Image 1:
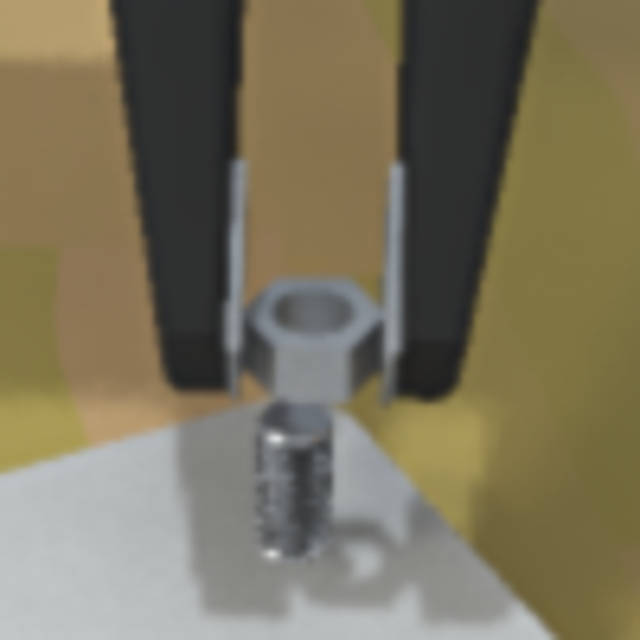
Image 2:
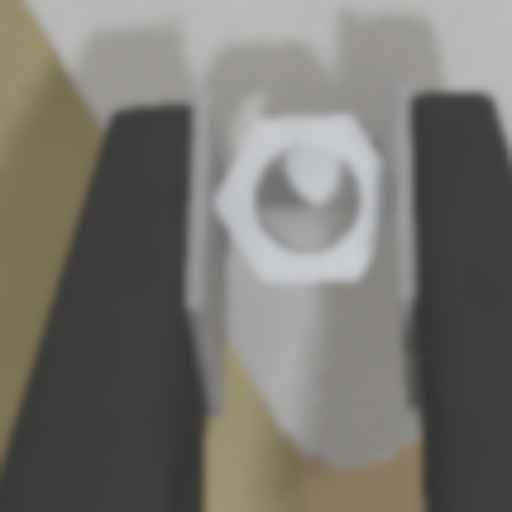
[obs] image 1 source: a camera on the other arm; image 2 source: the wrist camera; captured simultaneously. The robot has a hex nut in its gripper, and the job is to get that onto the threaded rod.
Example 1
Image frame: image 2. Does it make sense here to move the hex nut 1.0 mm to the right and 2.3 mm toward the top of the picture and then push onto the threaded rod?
Yes. It's already straight, so go ahead.
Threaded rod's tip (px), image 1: [295, 418]
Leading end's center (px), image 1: [311, 368]
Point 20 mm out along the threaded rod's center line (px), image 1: [302, 191]
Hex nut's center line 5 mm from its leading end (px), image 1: [313, 313]
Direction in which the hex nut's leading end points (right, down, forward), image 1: [-0.03, 0.73, 0.68]
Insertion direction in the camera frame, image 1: [-0.04, 0.73, 0.68]
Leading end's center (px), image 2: [311, 198]
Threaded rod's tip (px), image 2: [330, 160]
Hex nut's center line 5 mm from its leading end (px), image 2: [307, 199]
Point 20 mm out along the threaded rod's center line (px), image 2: [313, 158]
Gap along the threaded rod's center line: 3.1 mm
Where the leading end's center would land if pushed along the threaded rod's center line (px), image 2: [314, 197]
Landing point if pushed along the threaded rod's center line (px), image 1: [310, 401]
